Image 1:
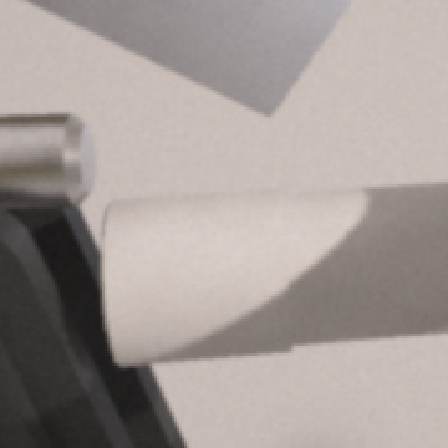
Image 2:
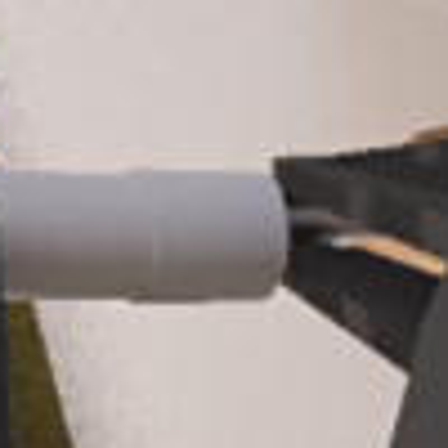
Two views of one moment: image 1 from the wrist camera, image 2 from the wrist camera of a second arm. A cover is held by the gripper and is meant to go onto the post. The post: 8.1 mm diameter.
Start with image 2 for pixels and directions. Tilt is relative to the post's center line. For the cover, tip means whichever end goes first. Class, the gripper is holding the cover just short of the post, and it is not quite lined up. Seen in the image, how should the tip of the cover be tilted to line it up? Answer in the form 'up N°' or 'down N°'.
up 3°
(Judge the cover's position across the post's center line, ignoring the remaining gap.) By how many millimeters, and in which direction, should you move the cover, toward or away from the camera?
13 mm away from the camera
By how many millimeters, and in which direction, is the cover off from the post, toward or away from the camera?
13 mm toward the camera
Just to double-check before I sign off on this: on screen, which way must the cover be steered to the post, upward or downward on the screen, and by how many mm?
Upward, 3 mm
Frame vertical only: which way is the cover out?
Toward the bottom
